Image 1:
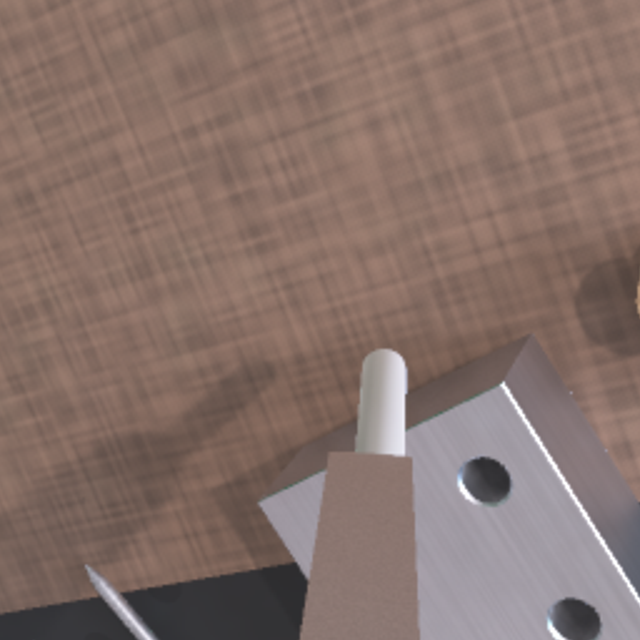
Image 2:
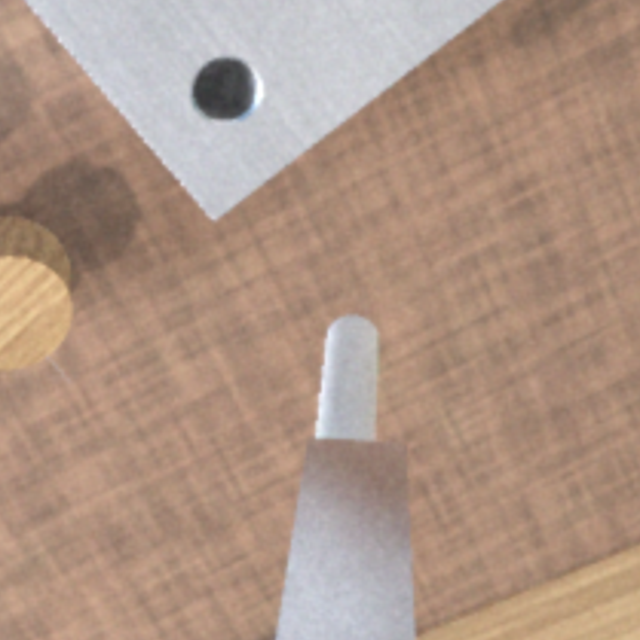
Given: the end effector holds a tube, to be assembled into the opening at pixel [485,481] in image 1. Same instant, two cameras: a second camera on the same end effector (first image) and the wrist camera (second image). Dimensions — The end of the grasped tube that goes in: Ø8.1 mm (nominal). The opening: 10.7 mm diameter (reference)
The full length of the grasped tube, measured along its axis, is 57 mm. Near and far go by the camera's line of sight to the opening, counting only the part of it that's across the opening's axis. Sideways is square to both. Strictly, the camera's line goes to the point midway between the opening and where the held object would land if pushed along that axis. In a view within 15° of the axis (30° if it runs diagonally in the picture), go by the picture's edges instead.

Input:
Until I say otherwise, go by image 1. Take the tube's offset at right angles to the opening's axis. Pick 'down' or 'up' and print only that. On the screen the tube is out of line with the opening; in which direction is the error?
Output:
up

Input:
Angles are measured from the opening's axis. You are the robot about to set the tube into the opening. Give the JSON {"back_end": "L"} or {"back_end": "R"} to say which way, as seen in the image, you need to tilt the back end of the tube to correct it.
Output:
{"back_end": "L"}

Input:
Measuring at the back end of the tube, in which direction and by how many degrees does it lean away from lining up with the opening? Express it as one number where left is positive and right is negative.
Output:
-18°

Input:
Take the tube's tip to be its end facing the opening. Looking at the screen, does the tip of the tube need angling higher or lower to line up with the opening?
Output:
Lower

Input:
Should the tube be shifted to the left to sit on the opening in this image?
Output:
No

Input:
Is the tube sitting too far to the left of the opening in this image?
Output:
Yes

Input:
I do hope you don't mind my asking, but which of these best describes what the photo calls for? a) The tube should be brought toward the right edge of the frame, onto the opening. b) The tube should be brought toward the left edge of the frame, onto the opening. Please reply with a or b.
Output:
a
